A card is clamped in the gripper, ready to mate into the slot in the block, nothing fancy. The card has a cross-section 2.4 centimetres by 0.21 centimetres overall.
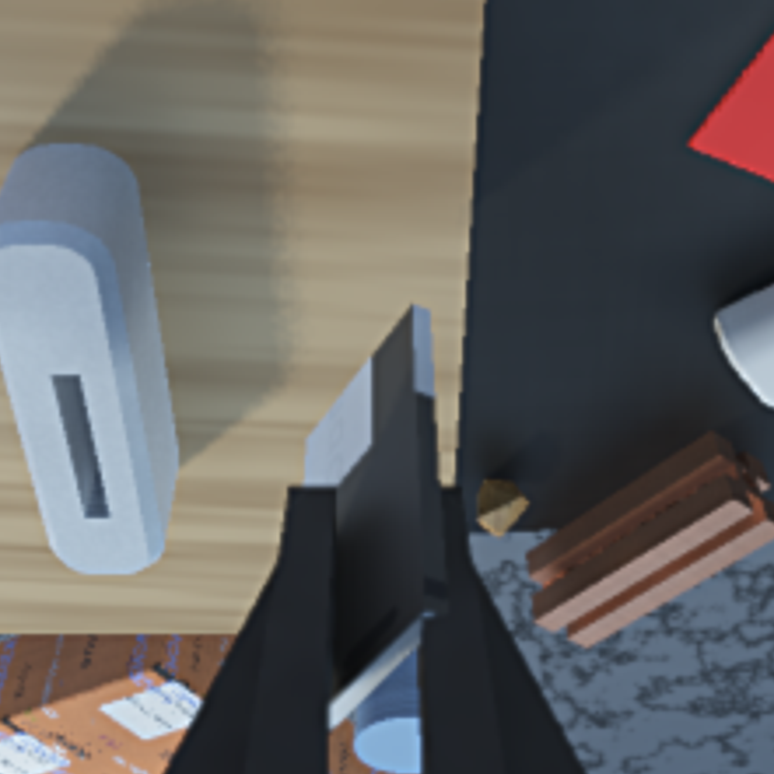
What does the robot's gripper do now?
Roll the card 28° counterclockwise, as seen from its back end. Shift the card 29.4 mm left and 17.8 mm to the far side. Then slide it straight in.
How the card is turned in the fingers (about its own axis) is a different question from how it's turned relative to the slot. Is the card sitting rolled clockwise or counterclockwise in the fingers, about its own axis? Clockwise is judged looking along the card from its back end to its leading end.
Clockwise
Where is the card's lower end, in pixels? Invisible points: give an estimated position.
[365, 376]
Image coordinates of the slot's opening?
[82, 450]
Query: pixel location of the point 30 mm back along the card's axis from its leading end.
[362, 662]
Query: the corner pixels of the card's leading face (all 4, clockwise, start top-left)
[412, 301], [430, 308], [323, 443], [306, 437]
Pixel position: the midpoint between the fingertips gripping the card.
[374, 504]
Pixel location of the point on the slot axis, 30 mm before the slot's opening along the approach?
[5, 736]
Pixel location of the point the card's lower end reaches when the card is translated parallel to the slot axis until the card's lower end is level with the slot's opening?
[365, 375]
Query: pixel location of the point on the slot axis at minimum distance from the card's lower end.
[82, 451]
